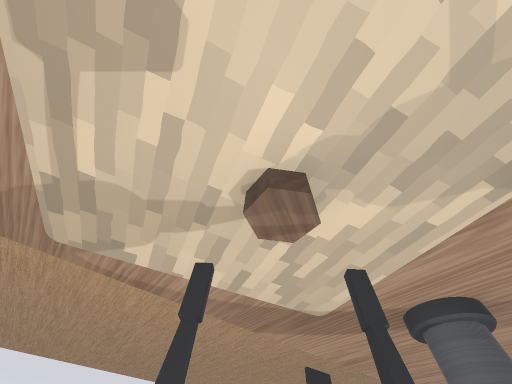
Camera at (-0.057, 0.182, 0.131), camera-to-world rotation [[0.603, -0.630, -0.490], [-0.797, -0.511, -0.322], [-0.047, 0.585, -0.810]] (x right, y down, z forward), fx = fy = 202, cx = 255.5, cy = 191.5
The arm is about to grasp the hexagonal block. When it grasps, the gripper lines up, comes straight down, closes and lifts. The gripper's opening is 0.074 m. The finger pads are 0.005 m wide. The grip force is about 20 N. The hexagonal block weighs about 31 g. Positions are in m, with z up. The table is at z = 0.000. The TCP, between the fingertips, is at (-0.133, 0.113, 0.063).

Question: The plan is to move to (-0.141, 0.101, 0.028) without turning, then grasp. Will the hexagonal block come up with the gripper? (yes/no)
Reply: no

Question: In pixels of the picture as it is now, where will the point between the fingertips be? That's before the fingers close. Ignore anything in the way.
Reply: (282, 237)

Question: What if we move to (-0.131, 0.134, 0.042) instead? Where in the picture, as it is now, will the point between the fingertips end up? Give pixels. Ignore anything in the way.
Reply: (253, 223)

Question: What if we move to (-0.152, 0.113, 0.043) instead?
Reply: (259, 255)
